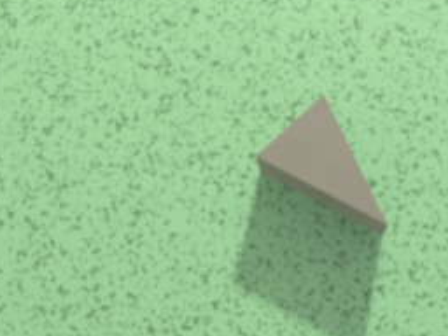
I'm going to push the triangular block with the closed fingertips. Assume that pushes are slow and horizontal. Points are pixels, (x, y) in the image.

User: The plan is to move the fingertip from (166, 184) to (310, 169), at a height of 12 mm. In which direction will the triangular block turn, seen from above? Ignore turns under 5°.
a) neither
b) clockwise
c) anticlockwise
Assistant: b
